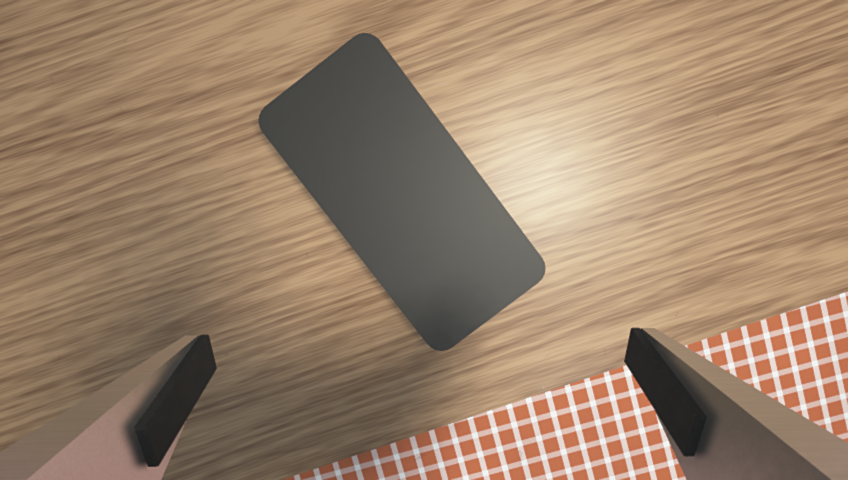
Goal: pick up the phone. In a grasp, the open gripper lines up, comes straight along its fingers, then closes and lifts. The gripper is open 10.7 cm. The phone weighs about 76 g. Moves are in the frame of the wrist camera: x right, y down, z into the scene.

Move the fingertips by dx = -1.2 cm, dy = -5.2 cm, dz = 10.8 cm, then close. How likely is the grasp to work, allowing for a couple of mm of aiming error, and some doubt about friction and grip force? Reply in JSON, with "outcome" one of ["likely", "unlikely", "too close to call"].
{"outcome": "unlikely"}

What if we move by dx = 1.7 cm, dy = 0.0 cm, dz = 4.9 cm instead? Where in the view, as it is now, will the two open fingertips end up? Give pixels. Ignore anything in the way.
(322, 318) and (614, 314)

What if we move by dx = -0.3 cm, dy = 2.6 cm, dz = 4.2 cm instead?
(258, 396) and (565, 390)

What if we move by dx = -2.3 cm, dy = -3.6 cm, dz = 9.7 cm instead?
(258, 223) and (487, 220)

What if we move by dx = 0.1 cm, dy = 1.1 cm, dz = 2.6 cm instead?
(253, 367) and (593, 361)

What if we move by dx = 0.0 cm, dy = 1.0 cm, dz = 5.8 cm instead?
(282, 340) and (561, 335)

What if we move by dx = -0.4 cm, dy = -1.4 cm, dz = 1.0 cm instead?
(217, 291) and (598, 285)

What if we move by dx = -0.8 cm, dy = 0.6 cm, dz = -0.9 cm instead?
(163, 385) and (607, 378)

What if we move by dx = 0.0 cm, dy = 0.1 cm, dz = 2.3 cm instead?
(247, 336) and (594, 330)
